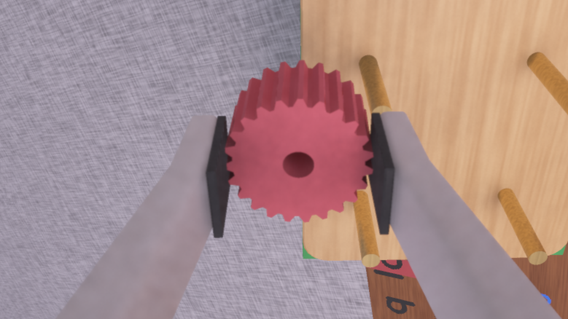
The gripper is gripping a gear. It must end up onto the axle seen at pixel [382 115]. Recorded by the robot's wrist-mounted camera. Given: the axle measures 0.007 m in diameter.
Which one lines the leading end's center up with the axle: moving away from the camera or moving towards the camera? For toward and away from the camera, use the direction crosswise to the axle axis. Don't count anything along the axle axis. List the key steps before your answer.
Leading end at x=300, y=121, axle at x=382, y=115
Gap along the axis ≈ 9.1 mm
Pushed straight on, it lands at x=299, y=106
Its miss has a component of 21.3 px towards the camera
Scale that way ≈ 2.73 px/mm
Offset = 21.3 / 2.73 = 7.8 mm
Answer: Away
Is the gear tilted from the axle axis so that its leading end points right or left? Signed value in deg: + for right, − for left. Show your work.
Leading end at x=300, y=121
20 mm back along its center line: x=298, y=157
If it were straight, that would be at x=301, y=157
The difference has a component of 2.6 px left
At about 3.62 px/mm, that's 2.6 / 3.62 = 0.7 mm
Its tail end leans asin(0.7 / 20) = 2° that way, so its leading end points right
Answer: 2
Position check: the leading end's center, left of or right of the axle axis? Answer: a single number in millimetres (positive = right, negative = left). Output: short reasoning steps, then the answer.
Leading end at x=300, y=121, axle at x=382, y=115
Gap along the axis ≈ 9.1 mm
Pushed straight on, it lands at x=299, y=106
Its miss has a component of 80.1 px left
Scale that way ≈ 3.15 px/mm
Offset = 80.1 / 3.15 = 25.4 mm
Answer: -25.4
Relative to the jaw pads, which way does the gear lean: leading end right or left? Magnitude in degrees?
Right, 2°
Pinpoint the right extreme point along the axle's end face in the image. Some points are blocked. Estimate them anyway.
x=392, y=113
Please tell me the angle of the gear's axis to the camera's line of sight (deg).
30°
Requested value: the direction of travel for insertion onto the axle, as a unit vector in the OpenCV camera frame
[-0.01, -0.54, 0.84]
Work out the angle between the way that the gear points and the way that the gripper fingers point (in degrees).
2°
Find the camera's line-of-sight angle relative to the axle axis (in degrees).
31°
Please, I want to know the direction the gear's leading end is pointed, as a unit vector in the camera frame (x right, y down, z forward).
[0.03, -0.55, 0.84]
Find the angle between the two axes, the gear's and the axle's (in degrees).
2°
